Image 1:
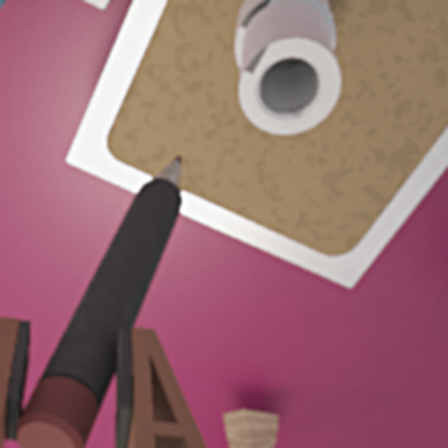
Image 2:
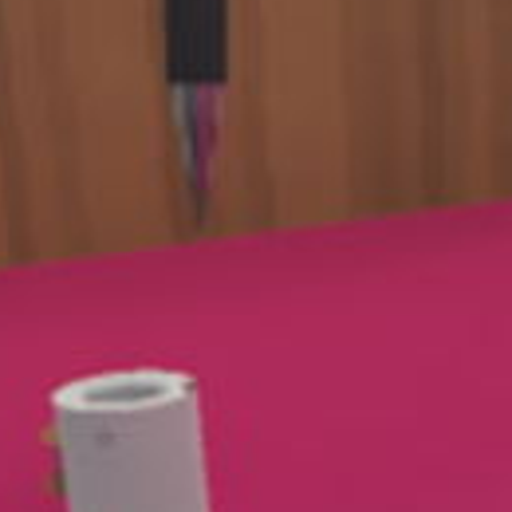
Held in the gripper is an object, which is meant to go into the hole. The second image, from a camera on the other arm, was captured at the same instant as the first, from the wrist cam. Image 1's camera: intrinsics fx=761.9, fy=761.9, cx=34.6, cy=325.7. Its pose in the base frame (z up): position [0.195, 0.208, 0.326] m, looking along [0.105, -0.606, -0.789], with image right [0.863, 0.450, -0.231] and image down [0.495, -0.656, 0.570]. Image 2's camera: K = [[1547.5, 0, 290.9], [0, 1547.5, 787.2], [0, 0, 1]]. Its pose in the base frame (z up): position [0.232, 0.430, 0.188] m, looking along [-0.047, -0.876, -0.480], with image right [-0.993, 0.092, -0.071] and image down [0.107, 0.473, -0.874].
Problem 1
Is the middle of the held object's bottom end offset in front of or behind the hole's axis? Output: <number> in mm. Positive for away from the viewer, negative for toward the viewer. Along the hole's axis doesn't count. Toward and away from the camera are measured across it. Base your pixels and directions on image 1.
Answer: +10

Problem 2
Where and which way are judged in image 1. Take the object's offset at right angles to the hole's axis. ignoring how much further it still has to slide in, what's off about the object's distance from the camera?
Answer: it's too far

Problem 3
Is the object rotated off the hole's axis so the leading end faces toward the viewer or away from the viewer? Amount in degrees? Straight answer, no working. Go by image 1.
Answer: toward, 1°

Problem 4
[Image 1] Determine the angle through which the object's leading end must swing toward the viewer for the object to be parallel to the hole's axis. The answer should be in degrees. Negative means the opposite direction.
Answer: -1

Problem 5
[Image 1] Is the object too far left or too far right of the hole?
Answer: left

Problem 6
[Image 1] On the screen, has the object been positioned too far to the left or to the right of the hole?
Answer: It has been positioned too far to the left.

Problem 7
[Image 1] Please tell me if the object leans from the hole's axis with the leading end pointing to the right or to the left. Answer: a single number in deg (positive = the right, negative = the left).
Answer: +6

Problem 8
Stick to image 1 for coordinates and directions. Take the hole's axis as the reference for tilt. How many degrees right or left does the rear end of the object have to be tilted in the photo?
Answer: 6° right.
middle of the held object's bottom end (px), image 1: (179, 157)
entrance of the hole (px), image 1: (289, 88)
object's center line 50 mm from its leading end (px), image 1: (131, 260)
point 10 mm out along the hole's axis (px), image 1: (290, 101)
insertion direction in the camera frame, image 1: [0.23, -0.57, 0.79]
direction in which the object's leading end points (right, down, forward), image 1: [0.33, -0.58, 0.75]
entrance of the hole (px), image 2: (124, 390)
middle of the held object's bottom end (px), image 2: (200, 227)
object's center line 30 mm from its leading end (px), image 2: (196, 43)
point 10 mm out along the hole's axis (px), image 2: (117, 332)
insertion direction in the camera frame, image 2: [0.07, 0.87, 0.48]
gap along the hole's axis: 22 mm
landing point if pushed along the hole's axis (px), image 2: (212, 353)
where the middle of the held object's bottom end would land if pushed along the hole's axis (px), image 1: (186, 124)

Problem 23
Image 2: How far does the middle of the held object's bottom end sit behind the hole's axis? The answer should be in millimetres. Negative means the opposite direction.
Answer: +22

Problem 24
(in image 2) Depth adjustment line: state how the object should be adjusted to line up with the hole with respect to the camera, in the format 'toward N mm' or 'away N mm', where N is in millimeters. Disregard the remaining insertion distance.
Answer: toward 22 mm

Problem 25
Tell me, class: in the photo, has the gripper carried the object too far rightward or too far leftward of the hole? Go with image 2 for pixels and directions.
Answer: It has carried it too far rightward.

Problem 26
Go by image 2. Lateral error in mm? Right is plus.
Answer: 17 mm

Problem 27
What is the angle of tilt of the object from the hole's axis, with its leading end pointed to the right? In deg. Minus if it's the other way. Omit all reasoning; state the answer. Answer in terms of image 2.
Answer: -5
